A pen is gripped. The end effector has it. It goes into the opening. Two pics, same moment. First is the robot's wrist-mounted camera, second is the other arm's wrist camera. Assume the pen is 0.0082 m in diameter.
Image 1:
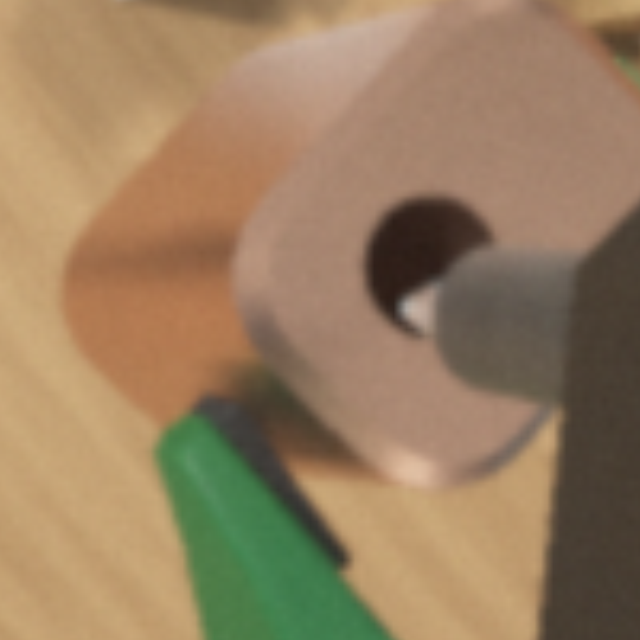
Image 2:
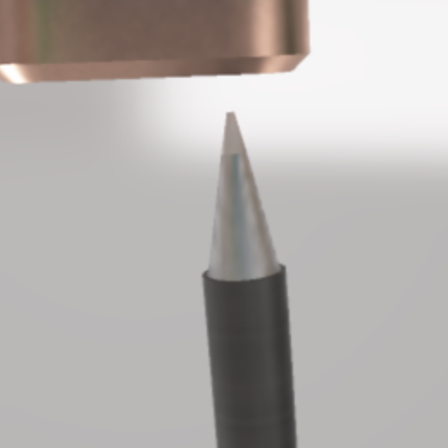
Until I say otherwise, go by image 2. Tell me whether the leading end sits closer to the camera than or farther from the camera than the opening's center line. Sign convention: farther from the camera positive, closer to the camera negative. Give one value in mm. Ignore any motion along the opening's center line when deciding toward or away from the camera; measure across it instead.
0.6
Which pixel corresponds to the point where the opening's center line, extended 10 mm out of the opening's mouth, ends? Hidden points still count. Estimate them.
(191, 177)
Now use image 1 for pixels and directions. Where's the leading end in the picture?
(409, 307)
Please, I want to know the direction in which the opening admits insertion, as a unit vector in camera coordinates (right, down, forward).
[-0.48, 0.03, 0.88]
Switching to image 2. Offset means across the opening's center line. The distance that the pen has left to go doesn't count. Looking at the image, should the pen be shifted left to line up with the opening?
Yes
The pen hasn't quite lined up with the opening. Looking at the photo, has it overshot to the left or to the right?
It has overshot to the right.
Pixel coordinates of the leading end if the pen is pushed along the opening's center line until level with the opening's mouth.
(229, 70)
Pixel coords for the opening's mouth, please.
(188, 71)
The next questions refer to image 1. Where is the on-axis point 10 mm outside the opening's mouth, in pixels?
(496, 262)
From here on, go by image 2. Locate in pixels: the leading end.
(230, 111)
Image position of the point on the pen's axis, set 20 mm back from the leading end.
(247, 316)
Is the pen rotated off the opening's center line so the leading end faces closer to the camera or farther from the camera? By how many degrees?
1° farther
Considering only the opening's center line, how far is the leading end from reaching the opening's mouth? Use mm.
3.9 mm
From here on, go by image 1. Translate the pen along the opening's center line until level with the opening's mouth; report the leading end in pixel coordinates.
(385, 308)
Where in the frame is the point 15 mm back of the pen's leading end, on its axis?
(500, 320)
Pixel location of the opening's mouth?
(432, 267)
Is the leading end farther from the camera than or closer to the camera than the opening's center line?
closer
